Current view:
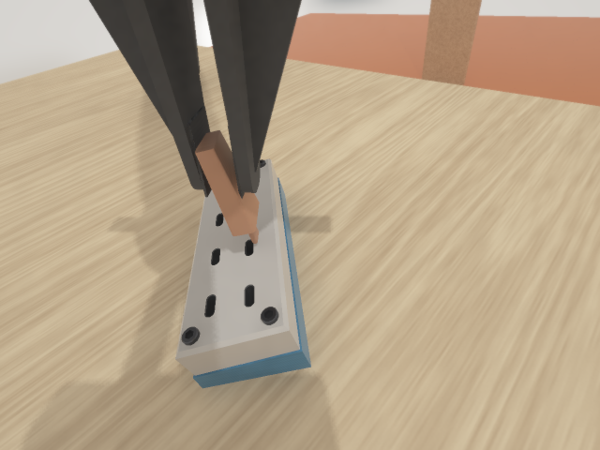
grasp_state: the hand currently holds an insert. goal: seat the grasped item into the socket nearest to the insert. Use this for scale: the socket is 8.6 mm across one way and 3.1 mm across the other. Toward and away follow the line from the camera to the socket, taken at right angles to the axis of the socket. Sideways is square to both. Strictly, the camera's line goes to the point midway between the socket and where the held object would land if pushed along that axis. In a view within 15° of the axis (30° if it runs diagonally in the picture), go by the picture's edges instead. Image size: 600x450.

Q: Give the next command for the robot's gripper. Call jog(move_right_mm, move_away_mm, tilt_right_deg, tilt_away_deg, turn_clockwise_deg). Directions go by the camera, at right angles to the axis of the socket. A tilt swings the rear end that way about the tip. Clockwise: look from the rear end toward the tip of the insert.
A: jog(-4.3, -1.1, 0, 0, -6)
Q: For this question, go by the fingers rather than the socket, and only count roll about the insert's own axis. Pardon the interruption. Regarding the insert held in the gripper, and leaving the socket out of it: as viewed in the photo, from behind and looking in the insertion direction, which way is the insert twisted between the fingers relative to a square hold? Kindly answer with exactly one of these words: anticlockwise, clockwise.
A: anticlockwise
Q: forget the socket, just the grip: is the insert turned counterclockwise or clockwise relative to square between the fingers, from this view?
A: counterclockwise
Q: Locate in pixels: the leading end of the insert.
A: (256, 237)
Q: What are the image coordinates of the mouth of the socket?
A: (249, 247)
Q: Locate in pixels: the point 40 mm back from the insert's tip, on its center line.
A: (215, 155)
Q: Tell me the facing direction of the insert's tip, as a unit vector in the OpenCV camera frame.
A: [0.24, 0.72, 0.65]
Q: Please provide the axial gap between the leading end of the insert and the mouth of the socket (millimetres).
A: 2.2 mm
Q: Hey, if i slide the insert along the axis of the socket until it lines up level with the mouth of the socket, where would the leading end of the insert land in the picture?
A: (257, 240)
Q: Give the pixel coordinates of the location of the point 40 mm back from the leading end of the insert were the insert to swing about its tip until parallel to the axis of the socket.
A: (215, 155)
